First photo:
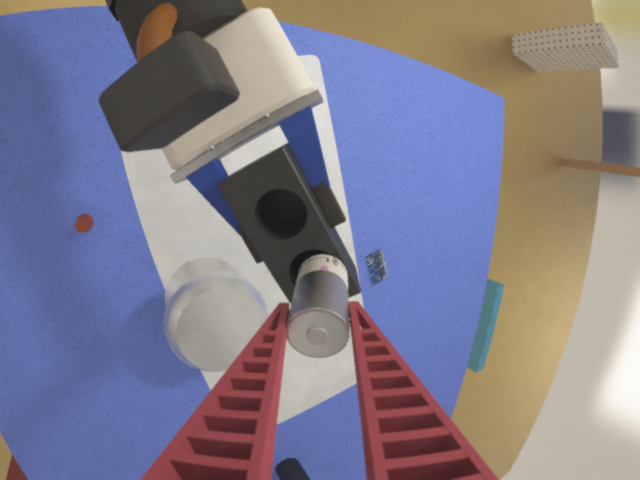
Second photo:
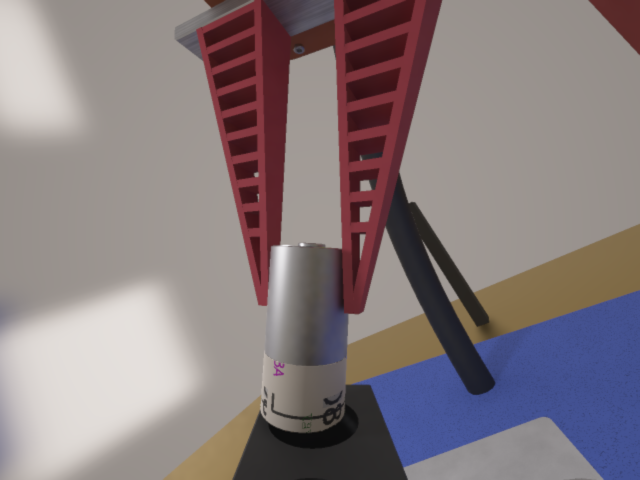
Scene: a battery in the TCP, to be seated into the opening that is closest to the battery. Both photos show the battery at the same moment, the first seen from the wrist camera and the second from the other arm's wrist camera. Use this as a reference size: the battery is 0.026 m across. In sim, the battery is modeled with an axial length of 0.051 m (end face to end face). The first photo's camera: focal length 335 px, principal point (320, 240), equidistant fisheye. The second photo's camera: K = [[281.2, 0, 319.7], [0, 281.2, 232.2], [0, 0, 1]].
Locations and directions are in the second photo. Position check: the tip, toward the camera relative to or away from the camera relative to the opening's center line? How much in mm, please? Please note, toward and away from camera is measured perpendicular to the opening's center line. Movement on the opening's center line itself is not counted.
away, 3.8 mm

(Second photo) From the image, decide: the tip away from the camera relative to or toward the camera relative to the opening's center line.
away

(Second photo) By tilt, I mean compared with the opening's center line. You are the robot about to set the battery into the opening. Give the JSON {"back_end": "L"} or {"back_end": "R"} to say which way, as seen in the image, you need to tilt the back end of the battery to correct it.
{"back_end": "L"}

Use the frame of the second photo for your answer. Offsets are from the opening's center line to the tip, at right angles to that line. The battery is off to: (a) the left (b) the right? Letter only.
a
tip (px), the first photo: (322, 276)
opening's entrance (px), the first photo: (314, 272)
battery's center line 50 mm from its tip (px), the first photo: (317, 335)
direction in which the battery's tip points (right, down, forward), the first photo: [0.05, -0.38, 0.92]
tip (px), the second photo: (302, 407)
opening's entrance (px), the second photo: (313, 418)
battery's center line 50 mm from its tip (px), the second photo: (311, 247)
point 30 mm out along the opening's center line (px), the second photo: (313, 316)
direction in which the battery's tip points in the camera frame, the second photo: [-0.05, 1.00, -0.08]
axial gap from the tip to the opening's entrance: 1.3 mm
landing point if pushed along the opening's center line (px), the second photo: (302, 411)
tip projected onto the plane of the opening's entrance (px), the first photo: (322, 275)

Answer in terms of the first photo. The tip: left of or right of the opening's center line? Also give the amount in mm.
right, 4.8 mm

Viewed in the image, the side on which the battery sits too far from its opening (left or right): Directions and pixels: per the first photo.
Right
